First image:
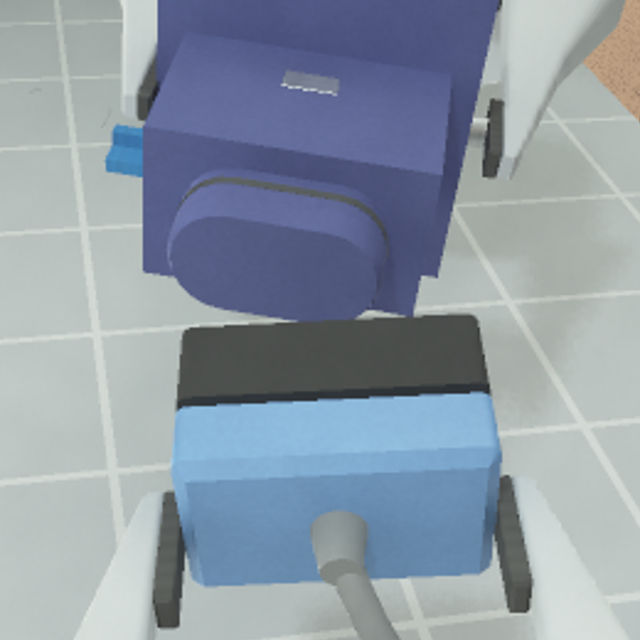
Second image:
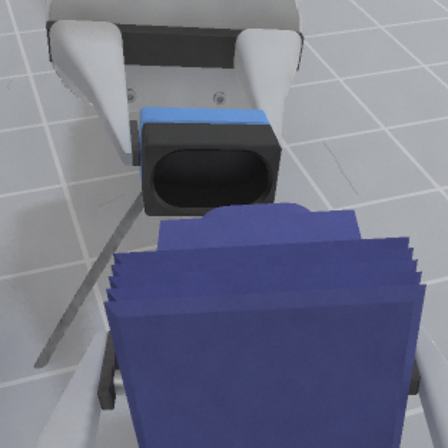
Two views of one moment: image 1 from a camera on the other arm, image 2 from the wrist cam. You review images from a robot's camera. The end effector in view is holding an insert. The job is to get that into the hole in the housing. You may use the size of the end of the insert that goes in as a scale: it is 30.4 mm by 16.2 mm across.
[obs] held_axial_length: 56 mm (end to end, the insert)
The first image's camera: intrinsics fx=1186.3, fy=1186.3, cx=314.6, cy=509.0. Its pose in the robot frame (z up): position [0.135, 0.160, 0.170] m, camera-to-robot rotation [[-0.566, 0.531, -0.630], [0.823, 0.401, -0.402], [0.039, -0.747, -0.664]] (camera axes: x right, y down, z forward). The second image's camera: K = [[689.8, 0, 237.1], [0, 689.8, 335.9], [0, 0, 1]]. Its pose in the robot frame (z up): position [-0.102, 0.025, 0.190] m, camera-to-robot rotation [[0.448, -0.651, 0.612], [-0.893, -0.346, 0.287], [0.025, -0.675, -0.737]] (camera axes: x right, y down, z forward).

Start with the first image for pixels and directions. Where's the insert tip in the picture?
[272, 272]
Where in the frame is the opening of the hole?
[332, 384]
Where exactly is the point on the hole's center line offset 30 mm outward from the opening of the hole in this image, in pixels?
[325, 242]
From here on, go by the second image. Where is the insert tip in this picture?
[256, 232]
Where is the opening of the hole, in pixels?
[212, 182]
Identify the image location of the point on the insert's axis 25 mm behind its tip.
[261, 298]
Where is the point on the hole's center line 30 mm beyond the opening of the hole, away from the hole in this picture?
[230, 245]
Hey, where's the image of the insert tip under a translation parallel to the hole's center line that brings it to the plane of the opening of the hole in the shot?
[240, 183]
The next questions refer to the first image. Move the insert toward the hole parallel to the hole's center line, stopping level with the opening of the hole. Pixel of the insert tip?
[272, 389]
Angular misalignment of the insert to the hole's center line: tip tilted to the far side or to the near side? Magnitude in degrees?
Near side, 2°
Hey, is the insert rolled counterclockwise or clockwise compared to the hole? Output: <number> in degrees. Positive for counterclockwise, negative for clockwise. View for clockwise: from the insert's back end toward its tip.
9
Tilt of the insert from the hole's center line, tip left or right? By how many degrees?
Left, 8°
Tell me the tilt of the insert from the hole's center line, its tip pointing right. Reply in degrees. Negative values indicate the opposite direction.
-8
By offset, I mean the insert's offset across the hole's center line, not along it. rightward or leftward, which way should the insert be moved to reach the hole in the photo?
rightward
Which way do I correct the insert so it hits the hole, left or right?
right
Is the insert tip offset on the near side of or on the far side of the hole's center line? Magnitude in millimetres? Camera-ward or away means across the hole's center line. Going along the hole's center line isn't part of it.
Far side, 0.6 mm
